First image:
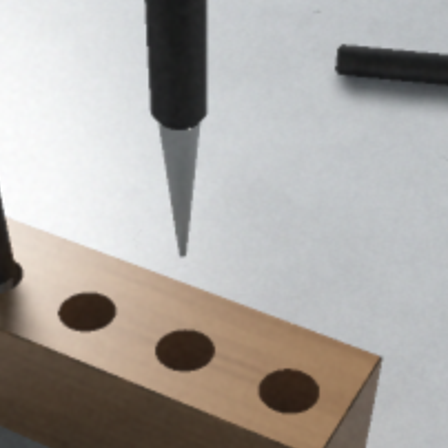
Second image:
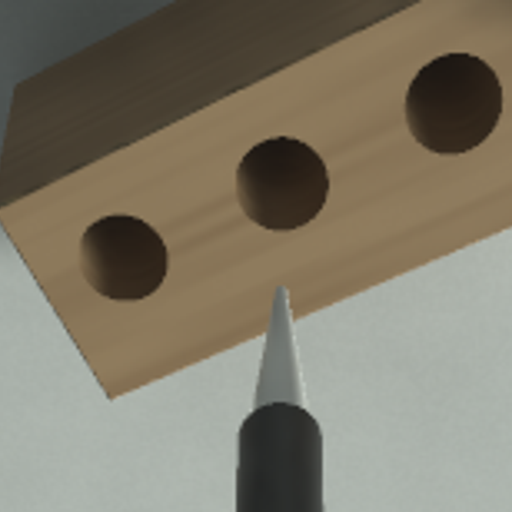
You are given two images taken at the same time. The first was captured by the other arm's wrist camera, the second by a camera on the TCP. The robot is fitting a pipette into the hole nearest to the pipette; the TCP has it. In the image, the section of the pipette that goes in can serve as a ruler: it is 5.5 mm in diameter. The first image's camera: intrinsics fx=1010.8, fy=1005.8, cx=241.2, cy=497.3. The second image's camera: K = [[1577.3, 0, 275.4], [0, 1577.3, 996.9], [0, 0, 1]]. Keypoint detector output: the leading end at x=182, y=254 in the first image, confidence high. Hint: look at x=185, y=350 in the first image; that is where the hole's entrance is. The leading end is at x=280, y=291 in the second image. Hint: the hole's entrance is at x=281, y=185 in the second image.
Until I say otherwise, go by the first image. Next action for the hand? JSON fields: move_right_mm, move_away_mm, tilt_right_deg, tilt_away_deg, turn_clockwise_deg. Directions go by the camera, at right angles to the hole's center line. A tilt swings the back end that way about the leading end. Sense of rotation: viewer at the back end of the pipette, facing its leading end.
{"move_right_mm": -0.1, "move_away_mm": 0.1, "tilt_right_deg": 0, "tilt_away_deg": 0, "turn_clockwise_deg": 0}
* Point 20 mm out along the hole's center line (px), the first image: x=182, y=250
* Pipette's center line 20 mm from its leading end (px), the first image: x=179, y=131
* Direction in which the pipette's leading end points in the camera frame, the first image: [-0.03, 0.60, 0.80]
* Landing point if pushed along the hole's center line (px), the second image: x=280, y=185
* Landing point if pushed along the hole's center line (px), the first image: x=185, y=350
